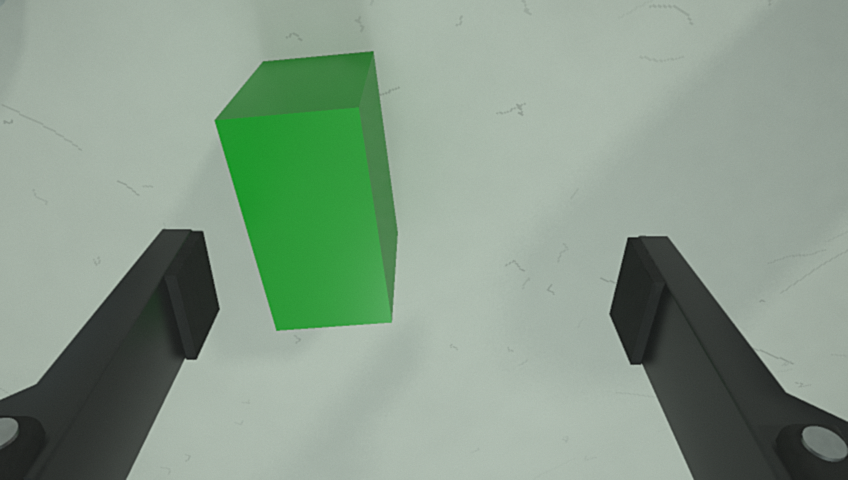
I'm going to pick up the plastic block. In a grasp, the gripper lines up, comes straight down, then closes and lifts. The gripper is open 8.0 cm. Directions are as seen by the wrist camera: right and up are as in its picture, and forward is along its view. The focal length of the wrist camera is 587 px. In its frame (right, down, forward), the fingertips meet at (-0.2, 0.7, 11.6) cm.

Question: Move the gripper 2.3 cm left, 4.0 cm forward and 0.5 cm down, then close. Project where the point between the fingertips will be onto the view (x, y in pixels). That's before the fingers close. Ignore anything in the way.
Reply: (331, 283)

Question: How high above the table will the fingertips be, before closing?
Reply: 2.6 cm

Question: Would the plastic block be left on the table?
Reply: No
